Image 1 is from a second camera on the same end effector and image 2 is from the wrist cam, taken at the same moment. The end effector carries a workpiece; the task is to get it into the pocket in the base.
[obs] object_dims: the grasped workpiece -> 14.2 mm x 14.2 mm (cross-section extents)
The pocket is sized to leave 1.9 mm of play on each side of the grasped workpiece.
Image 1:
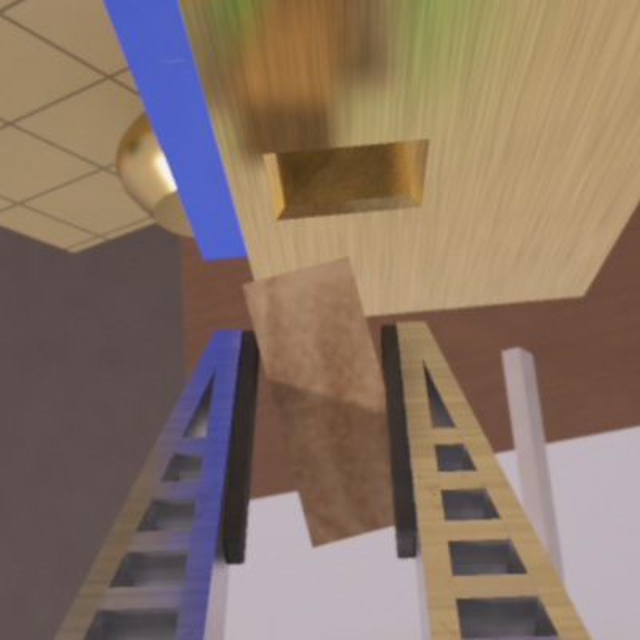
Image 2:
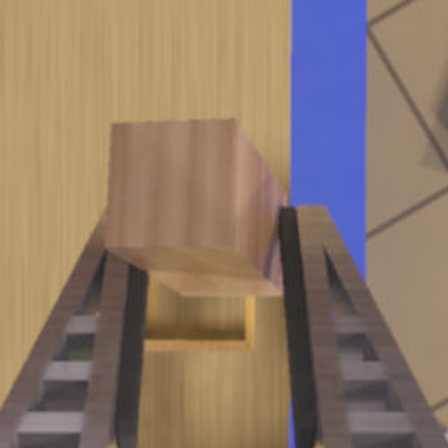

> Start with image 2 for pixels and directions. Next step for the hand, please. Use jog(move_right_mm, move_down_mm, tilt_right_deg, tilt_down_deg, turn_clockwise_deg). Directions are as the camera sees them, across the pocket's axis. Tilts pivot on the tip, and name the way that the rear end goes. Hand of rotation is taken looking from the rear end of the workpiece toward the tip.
jog(-8.0, 5.5, 10, 12, 0)
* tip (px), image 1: [296, 277]
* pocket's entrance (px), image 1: [347, 182]
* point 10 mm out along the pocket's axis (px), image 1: [354, 252]
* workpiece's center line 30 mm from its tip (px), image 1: [354, 492]
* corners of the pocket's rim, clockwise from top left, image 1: [275, 158], [417, 145], [411, 204], [285, 215]
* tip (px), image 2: [235, 245]
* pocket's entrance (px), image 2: [184, 281]
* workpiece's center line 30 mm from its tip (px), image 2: [181, 193]
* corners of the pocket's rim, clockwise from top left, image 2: [124, 220], [245, 220], [245, 342], [124, 341]
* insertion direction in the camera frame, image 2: [0.06, -0.01, 1.00]
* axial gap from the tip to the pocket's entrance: 10.8 mm
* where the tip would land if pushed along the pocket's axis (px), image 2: [238, 244]
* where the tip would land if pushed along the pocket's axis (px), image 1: [290, 205]
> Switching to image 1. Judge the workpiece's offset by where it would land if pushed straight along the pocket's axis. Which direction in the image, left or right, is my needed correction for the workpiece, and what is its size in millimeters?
Right, 8.0 mm
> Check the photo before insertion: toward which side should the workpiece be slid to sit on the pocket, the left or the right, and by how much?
The right, 8.0 mm
